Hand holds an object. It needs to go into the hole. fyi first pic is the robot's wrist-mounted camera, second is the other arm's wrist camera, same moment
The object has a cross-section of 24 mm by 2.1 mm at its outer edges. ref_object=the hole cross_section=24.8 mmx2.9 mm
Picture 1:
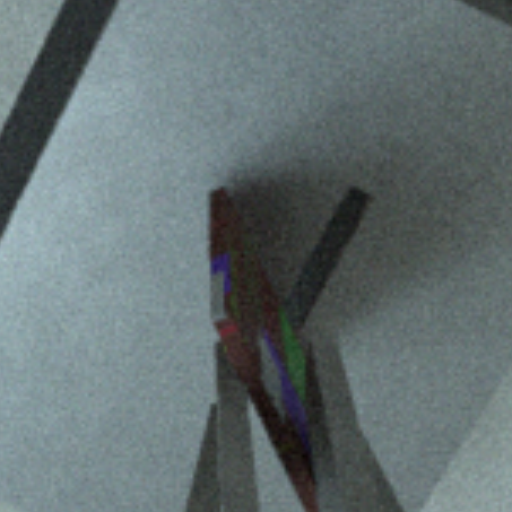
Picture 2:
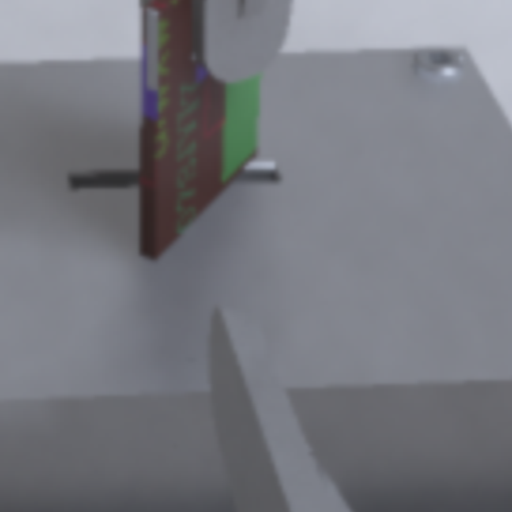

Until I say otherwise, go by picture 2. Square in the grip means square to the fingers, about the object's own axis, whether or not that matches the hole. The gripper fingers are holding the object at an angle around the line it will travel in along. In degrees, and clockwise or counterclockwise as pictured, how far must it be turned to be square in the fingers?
24 degrees, clockwise
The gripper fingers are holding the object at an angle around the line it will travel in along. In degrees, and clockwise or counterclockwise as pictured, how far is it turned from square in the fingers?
24 degrees, counterclockwise
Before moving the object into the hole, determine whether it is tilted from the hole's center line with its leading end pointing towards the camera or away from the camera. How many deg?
Towards, 1°
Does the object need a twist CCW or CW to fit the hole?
It needs a 51° twist CW.
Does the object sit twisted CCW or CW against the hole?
It sits twisted 51° CCW.
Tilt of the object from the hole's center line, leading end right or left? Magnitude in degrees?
Right, 2°
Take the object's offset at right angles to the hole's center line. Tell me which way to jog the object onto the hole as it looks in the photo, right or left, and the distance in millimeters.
Left, 3.3 millimeters
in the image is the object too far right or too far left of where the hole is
too far right
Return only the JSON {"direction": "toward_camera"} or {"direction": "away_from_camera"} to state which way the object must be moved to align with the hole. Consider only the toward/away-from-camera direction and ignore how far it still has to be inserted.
{"direction": "away_from_camera"}
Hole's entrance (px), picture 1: [311, 281]
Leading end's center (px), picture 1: [258, 276]
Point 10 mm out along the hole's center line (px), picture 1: [315, 321]
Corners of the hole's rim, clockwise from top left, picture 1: [349, 187], [371, 198], [273, 371], [252, 361]
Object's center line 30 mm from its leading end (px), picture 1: [272, 412]
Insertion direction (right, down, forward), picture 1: [0.05, -0.22, 0.97]
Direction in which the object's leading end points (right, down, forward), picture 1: [0.01, -0.22, 0.98]
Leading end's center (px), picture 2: [200, 204]
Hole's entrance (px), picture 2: [173, 176]
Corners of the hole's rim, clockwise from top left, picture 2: [69, 172], [273, 165], [278, 179], [72, 187]
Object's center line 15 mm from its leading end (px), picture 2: [203, 96]
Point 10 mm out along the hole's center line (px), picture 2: [177, 107]
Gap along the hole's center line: 0.2 mm
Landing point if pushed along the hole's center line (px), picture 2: [200, 206]
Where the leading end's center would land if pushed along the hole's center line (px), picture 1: [258, 275]
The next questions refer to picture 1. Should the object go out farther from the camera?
Yes
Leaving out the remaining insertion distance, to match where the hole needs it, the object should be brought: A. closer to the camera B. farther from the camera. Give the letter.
B
